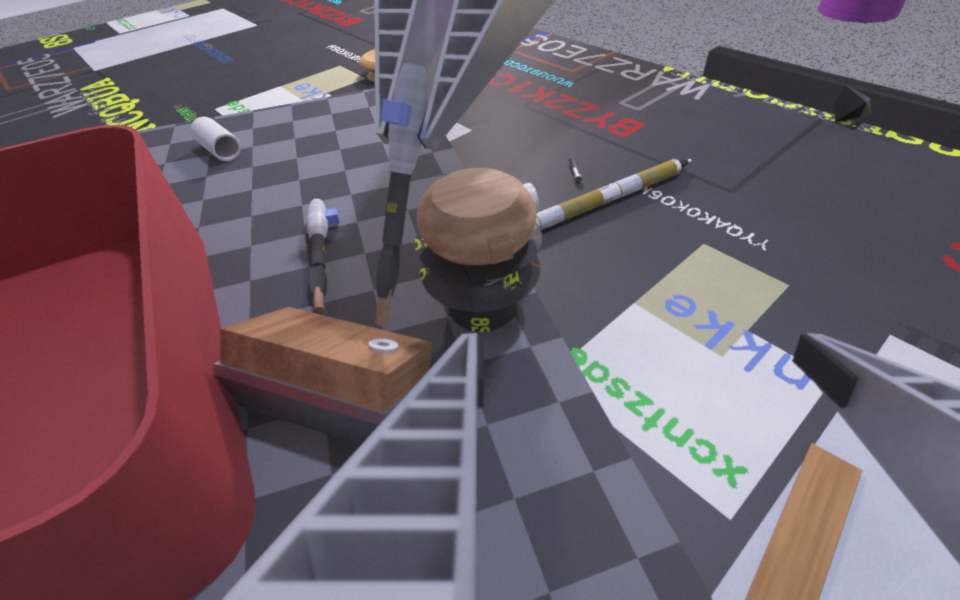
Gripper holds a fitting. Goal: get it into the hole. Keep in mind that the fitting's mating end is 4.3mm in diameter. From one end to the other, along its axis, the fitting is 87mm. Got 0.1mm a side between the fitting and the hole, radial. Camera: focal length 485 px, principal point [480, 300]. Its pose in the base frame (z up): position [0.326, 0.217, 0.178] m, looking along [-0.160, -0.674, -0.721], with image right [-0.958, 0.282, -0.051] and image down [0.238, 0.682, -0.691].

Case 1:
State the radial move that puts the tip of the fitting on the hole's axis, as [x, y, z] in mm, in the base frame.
[-1.4, -0.6, -0.9]

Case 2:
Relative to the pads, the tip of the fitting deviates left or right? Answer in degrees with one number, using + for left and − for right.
+3

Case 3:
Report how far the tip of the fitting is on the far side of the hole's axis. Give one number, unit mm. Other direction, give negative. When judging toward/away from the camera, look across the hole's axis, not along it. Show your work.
Tip at [381, 324], hole at [383, 344]
Gap along the axis ≈ 8.0 mm
Pushed straight in, it lands at [379, 344]
Its miss has a component of 1.0 px to the near side
Scale that way ≈ 0.97 px/mm
Offset = 1.0 / 0.97 = 1.0 mm
Final answer: -1.0

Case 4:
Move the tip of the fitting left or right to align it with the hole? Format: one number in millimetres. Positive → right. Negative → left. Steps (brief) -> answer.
Tip at [381, 324], hole at [383, 344]
Gap along the axis ≈ 8.0 mm
Pushed straight in, it lands at [379, 344]
Its miss has a component of 4.0 px left
Scale that way ≈ 2.78 px/mm
Offset = 4.0 / 2.78 = 1.4 mm
Final answer: +1.4

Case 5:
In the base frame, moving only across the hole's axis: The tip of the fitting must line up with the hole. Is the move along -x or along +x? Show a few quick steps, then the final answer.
Move right ≈ 1.4 mm, along [-0.94, 0.21, -0.25]
Move to the far side ≈ 1.1 mm, along [-0.06, -0.87, -0.49]
x: 1.4 × -0.94 + 1.1 × -0.06 = -1.4 mm
Final answer: -x

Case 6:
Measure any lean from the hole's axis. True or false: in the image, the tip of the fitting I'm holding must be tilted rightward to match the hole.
True

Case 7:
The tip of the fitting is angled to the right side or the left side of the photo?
It is angled to the left side.

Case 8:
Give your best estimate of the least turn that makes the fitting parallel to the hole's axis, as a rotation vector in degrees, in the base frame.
[1, 1, 1]

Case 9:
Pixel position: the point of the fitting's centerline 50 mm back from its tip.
[399, 183]

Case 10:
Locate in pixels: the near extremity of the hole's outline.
[383, 346]

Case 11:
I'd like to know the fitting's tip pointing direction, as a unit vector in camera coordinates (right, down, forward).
[-0.17, 0.95, 0.26]
